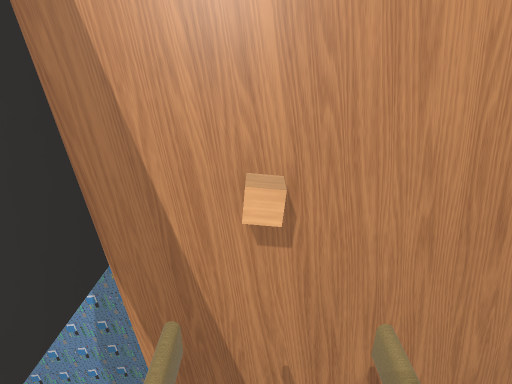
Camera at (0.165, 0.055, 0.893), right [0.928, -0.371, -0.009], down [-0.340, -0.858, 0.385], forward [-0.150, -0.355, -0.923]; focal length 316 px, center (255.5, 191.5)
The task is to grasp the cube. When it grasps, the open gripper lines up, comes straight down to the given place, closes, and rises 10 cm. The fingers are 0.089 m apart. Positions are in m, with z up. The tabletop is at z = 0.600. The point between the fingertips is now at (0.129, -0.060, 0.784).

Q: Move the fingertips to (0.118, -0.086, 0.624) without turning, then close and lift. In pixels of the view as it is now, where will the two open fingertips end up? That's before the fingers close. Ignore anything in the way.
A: (221, 226) and (313, 227)

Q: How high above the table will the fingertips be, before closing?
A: 0.024 m

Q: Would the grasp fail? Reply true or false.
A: true

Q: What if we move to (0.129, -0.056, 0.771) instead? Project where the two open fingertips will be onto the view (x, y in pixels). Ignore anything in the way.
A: (185, 313) and (363, 315)

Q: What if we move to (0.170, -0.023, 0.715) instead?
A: (241, 186) and (388, 187)
